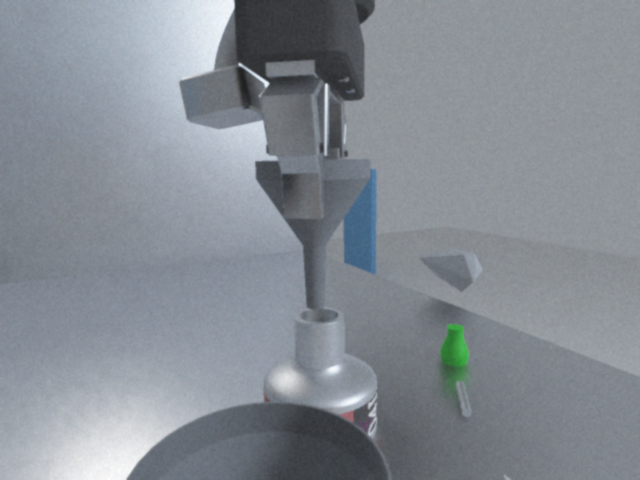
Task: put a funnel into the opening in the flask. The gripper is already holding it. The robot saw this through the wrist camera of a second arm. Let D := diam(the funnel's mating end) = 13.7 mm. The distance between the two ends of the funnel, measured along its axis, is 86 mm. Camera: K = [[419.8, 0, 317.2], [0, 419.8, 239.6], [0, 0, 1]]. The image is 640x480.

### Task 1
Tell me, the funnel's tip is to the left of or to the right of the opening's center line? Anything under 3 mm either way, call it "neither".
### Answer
neither
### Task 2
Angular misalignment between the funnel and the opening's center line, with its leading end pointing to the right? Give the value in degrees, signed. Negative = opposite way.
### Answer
0.0
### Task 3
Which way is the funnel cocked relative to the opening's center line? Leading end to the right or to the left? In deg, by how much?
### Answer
0.0 deg
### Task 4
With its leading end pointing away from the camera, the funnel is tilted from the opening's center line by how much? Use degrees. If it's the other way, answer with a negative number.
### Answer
0.2
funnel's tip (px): (315, 306)
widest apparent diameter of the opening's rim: 39 px
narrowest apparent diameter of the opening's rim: 14 px
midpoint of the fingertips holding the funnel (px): (316, 209)
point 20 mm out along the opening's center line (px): (318, 283)
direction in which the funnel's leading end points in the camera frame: [0.02, 0.98, 0.18]
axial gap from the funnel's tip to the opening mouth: 5.8 mm
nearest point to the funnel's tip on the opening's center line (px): (318, 305)
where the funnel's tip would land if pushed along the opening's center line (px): (315, 315)
